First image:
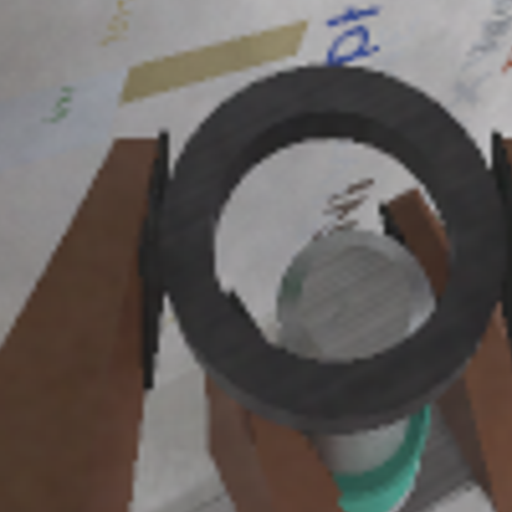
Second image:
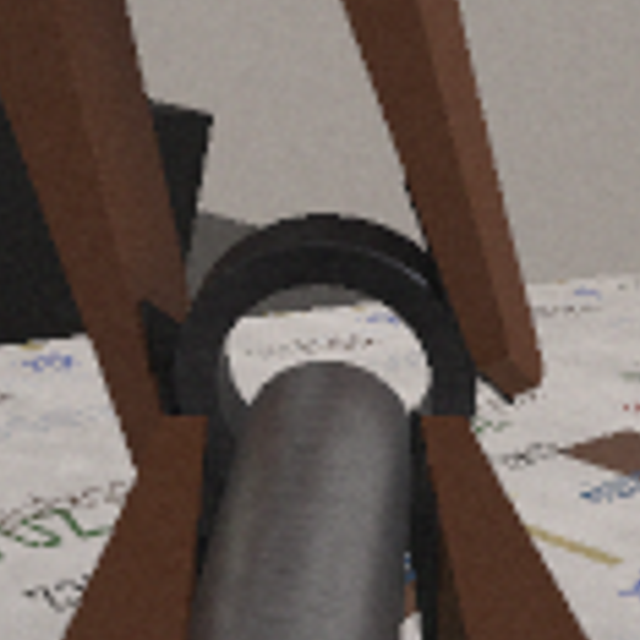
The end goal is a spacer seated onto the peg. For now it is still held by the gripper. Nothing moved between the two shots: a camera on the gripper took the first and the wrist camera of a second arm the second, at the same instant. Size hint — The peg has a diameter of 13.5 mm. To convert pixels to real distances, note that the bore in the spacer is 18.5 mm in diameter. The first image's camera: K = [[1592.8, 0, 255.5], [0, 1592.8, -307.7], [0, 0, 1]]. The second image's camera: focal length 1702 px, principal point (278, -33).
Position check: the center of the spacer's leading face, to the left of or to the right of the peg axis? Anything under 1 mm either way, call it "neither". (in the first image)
left
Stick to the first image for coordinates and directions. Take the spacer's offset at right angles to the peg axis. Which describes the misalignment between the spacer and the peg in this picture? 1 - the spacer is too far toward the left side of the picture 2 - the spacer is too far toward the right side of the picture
1
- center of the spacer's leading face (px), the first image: (331, 254)
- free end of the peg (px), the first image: (356, 302)
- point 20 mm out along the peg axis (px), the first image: (362, 234)
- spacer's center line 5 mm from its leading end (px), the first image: (332, 237)
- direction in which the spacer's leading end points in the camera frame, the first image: [0.02, 0.56, 0.83]
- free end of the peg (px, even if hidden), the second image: (330, 428)
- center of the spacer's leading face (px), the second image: (323, 386)
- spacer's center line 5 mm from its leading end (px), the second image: (328, 360)
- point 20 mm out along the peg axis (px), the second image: (348, 324)
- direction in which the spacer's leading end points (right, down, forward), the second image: [-0.11, 0.21, -0.97]
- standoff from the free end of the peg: 11.1 mm
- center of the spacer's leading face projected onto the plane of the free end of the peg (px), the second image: (311, 449)
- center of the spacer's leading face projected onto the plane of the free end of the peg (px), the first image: (329, 291)
